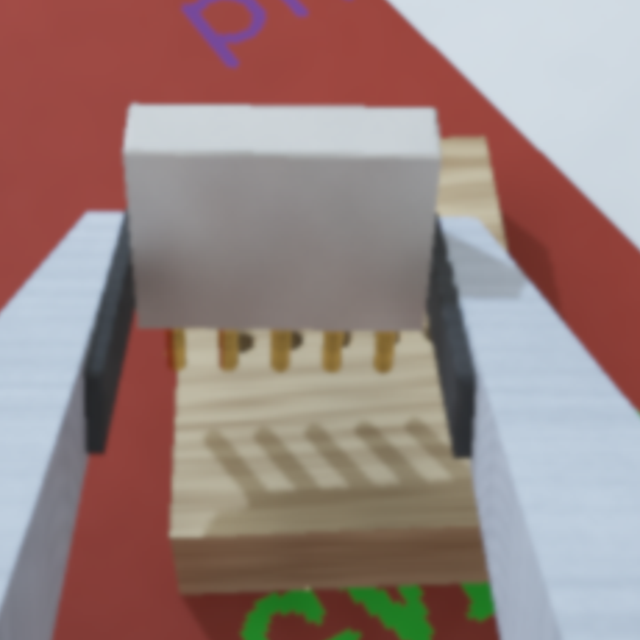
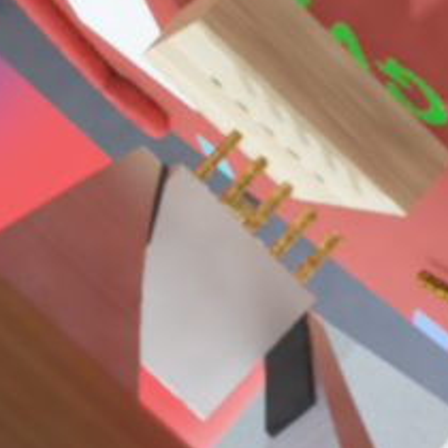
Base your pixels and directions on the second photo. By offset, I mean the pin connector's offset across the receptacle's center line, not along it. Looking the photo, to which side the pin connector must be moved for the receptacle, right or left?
Left
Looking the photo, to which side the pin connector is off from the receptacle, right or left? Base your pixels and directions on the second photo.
Right
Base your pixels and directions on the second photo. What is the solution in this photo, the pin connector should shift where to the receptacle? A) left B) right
A
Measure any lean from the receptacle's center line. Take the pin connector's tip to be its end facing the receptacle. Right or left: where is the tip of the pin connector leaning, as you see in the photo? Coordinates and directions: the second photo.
right
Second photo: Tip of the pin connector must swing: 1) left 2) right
1
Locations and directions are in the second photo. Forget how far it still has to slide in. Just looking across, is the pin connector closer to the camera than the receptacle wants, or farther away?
closer
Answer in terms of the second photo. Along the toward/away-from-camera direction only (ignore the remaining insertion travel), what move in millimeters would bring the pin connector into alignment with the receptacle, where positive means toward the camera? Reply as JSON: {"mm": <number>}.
{"mm": -5.4}
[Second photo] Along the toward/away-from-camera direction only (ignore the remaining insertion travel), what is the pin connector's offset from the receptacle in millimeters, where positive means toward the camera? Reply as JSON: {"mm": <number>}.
{"mm": 5.4}
